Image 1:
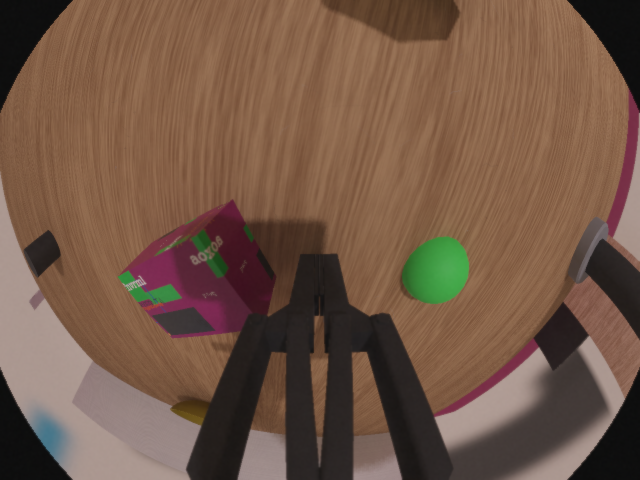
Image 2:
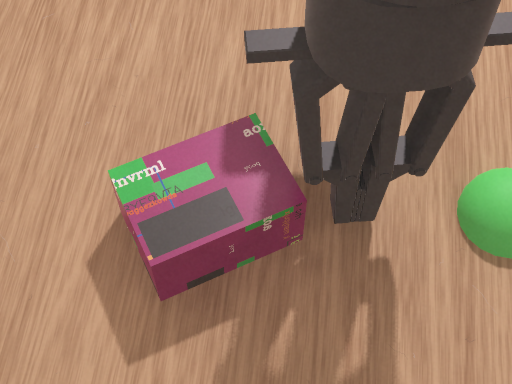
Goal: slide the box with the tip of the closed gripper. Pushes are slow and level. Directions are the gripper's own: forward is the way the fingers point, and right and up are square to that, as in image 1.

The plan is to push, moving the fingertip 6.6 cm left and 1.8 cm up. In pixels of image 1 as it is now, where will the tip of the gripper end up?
(197, 234)

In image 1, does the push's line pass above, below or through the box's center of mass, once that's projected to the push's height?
Above it

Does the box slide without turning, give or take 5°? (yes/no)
no
